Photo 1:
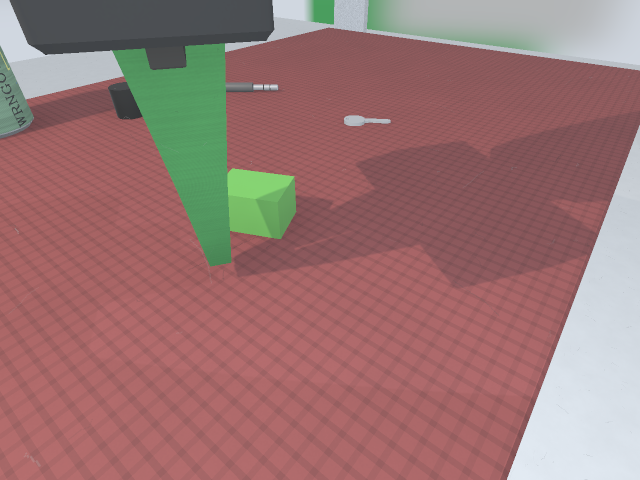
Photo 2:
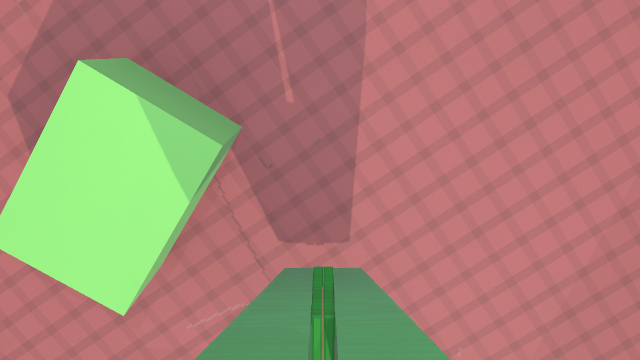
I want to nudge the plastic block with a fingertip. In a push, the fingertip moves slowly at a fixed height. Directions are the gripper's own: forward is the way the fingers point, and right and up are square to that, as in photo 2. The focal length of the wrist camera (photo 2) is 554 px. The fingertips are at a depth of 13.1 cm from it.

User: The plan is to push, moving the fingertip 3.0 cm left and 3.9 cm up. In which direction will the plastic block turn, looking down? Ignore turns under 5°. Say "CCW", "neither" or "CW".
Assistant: CCW

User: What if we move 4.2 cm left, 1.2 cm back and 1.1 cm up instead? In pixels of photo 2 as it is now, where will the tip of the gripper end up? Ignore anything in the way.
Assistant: (123, 263)
